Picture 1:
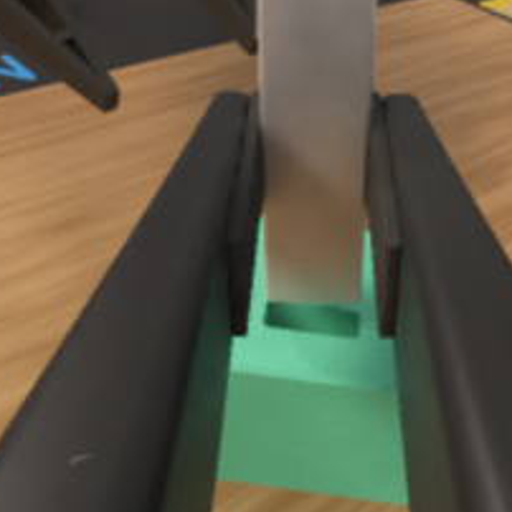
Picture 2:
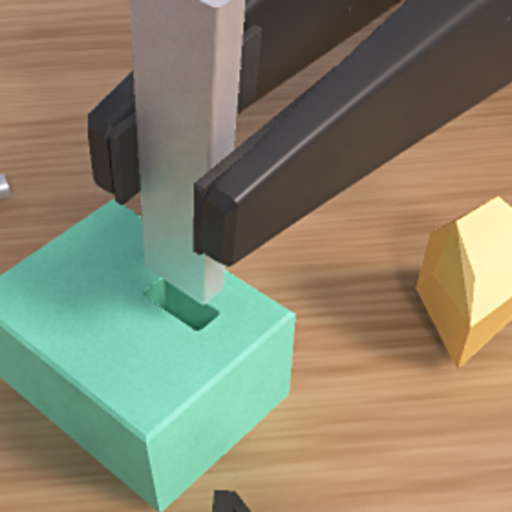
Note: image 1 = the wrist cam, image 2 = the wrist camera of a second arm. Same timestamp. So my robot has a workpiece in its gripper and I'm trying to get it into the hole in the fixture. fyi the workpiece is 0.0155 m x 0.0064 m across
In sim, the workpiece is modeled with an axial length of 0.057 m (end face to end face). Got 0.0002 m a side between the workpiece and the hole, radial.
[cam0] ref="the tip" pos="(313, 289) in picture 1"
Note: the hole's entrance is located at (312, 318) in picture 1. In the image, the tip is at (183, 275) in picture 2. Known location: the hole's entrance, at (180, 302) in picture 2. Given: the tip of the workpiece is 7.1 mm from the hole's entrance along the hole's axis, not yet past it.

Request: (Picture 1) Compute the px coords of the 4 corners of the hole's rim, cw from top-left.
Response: (268, 298), (359, 311), (358, 338), (263, 325)
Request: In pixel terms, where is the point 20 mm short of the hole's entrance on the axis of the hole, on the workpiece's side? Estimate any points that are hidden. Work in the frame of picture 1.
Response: (327, 222)
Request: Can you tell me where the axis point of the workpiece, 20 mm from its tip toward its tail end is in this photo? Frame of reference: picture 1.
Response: (315, 186)
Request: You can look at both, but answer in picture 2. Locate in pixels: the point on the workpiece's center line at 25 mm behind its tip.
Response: (184, 172)
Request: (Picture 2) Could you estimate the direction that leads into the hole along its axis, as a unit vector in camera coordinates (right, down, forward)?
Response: [0.04, 0.55, 0.83]
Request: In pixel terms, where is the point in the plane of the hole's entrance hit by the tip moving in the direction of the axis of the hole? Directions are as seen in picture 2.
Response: (186, 301)
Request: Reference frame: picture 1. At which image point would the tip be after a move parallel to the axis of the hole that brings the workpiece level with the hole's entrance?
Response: (308, 321)
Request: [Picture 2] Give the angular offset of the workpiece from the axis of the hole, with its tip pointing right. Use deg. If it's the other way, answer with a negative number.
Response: -4
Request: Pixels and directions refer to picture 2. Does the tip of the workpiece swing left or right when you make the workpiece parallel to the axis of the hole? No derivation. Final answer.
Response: Right
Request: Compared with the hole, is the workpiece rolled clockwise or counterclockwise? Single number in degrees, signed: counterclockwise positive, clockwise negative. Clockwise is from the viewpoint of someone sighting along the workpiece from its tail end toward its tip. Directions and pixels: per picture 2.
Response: 4
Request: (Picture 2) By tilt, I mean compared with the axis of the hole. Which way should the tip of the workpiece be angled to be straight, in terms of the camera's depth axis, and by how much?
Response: Toward the camera, 5°
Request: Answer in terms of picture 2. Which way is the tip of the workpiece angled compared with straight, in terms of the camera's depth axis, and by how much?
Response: Away from the camera, 5°
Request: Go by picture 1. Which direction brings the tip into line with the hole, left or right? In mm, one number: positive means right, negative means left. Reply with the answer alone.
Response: 1
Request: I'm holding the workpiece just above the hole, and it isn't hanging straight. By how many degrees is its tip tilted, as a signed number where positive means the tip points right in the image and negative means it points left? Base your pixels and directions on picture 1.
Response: 6°
